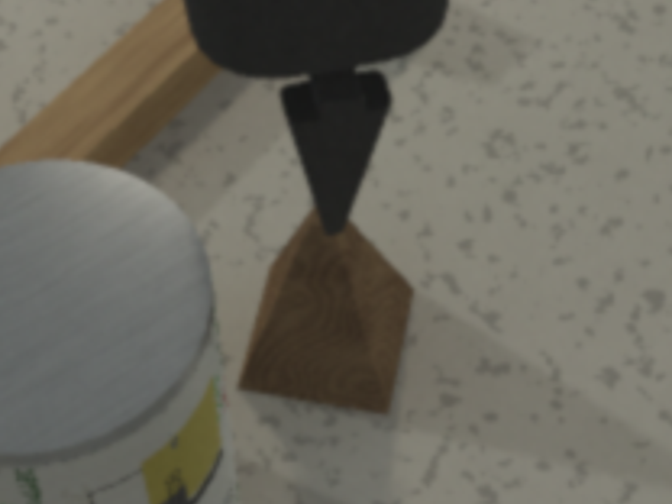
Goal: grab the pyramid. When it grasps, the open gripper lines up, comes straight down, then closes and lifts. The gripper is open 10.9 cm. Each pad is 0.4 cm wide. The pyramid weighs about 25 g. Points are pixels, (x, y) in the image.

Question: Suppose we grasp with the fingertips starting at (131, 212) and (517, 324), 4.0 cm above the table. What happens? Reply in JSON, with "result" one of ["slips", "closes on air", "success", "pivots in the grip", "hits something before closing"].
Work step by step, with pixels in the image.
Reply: Way in: clear.
The fingers overlap it by 1.7 cm from their tips.
Width at the pads: 1.7 cm
Once gripped, the pads press on it about 20° from head-on.
Weight: about 25 g
Center of mass: (326, 305), 0.4 cm horizontally from the middle of where it's gripped
The pads can hold that.
Answer: {"result": "success"}
